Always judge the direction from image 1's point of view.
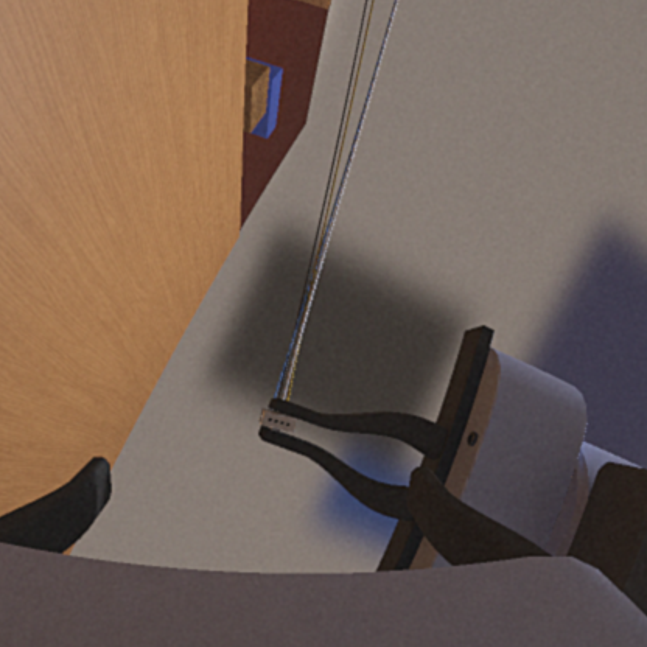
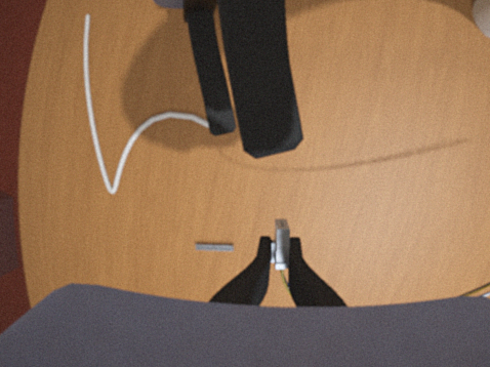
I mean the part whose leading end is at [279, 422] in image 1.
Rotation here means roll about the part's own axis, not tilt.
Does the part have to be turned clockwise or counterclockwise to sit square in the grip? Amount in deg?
6° clockwise
